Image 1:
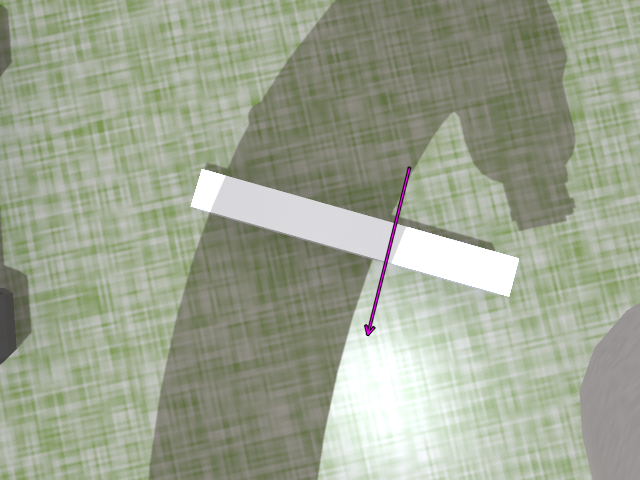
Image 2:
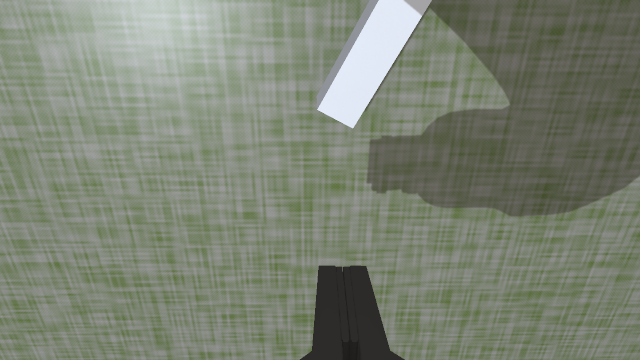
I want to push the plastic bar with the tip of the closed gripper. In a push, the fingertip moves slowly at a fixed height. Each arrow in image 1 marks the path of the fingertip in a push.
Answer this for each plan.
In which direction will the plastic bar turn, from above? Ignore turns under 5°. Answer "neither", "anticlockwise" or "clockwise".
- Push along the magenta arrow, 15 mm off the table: clockwise
